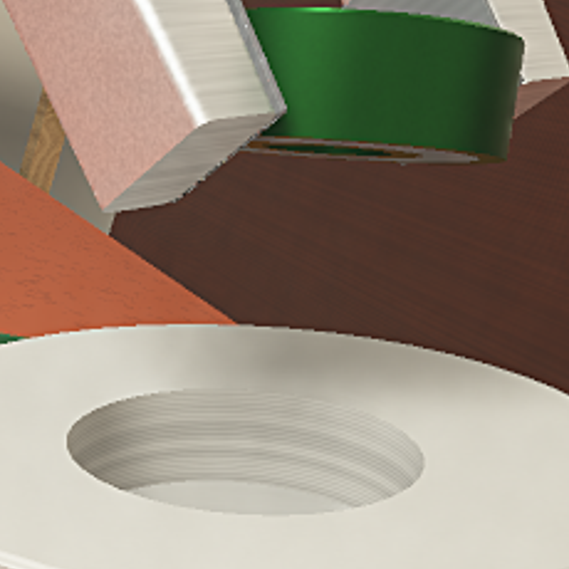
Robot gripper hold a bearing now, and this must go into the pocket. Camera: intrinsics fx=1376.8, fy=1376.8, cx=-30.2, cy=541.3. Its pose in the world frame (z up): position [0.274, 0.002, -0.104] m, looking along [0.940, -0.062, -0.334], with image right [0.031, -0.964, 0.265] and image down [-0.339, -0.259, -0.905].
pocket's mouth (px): (241, 445)
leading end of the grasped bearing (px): (326, 150)
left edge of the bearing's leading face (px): (157, 138)
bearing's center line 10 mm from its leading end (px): (341, 38)
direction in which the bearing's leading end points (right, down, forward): [-0.08, 0.97, 0.24]
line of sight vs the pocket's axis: 69.6°
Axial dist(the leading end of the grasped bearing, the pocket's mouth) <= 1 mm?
no
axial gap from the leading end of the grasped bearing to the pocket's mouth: 24 mm
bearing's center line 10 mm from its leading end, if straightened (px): (338, 37)
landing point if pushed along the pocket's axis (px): (301, 397)
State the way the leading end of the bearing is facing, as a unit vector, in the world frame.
[-0.11, -0.19, -0.98]
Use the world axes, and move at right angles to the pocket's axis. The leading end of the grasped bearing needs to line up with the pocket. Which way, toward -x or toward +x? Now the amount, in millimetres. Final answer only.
14 mm -x
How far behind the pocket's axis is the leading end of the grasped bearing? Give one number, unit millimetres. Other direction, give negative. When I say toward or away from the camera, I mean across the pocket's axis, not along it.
15
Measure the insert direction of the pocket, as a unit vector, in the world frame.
[0.09, -0.27, -0.96]
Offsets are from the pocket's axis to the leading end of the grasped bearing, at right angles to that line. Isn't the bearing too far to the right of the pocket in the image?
Yes
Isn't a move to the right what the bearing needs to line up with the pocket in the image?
No
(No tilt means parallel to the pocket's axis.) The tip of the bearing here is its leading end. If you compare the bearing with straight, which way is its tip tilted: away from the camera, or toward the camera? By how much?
Toward the camera, 11.9 degrees
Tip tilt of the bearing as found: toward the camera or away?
As found, the tip is tilted 11.9° toward the camera.
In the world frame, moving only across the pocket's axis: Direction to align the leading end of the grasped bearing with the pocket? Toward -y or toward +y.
+y
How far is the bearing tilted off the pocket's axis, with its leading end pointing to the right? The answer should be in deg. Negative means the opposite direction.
-2.0
